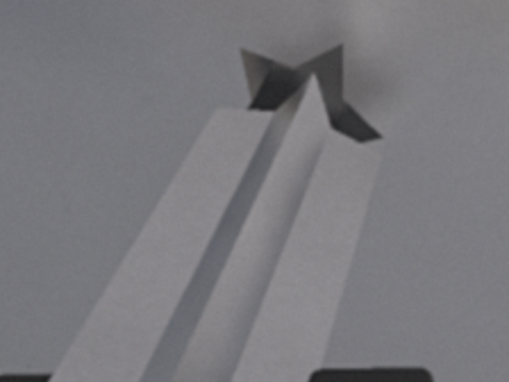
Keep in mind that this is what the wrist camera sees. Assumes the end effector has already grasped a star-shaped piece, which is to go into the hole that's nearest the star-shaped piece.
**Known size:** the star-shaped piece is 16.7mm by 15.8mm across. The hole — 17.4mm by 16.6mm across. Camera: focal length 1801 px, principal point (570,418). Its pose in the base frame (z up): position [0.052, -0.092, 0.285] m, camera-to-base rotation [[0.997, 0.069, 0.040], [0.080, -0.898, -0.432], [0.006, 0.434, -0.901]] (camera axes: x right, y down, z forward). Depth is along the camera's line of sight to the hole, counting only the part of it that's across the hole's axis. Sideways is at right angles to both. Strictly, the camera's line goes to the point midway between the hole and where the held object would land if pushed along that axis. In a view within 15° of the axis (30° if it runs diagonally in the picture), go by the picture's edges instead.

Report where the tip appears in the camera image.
(293,156)

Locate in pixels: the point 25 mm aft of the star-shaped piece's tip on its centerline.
(255,244)

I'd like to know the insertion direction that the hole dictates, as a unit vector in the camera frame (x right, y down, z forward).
[-0.01, -0.43, 0.90]

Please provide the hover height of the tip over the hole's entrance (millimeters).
12.5

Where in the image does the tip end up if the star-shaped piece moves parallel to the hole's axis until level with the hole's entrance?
(309,120)

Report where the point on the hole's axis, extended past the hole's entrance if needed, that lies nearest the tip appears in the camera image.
(282,150)

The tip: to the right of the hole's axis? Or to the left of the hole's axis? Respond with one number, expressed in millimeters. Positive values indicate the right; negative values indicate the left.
1.3

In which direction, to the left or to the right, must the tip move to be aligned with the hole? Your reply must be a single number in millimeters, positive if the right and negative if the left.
-1.3

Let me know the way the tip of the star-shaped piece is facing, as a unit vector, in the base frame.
[0.00, 0.00, -1.00]

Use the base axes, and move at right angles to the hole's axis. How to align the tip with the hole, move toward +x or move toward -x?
-x

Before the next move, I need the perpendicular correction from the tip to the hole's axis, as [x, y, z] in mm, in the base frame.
[-1.2, 0.5, 0.0]

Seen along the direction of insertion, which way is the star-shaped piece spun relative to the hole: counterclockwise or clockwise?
It's spun counterclockwise.

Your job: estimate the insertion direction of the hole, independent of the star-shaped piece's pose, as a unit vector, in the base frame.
[0.00, 0.00, -1.00]
